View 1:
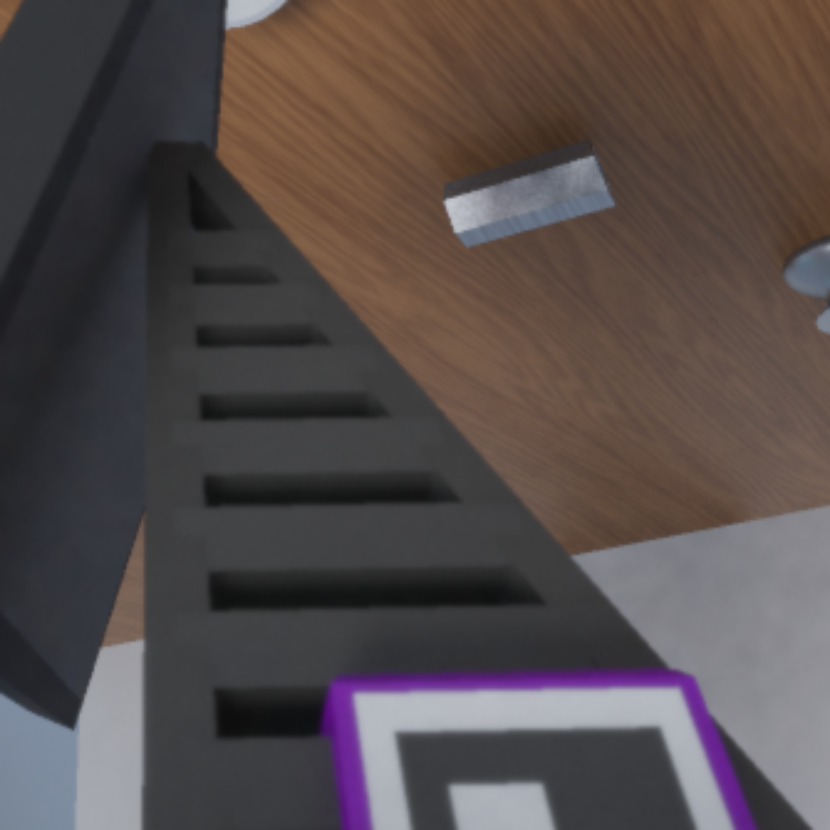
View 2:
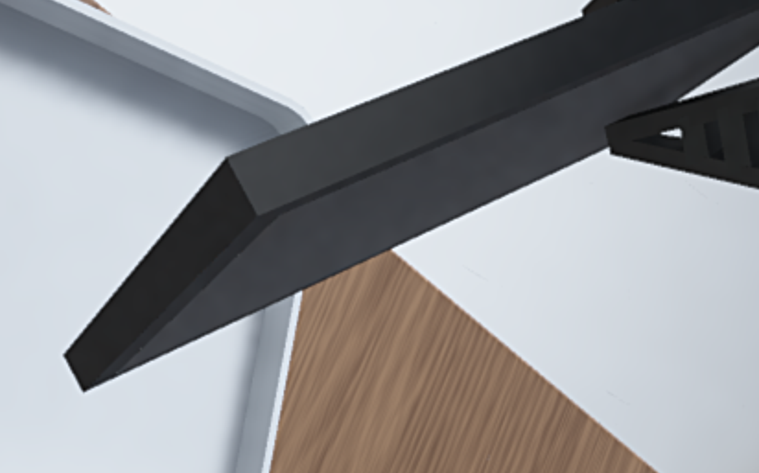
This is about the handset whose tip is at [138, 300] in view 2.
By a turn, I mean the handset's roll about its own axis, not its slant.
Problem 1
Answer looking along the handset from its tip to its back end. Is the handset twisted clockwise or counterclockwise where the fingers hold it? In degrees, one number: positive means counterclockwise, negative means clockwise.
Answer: +20

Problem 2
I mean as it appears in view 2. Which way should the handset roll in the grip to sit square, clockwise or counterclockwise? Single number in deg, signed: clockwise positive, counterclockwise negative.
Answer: +20

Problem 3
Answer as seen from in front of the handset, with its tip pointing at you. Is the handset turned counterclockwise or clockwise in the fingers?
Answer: Counterclockwise

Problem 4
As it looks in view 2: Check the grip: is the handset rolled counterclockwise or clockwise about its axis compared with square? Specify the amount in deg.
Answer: Counterclockwise, 20 degrees
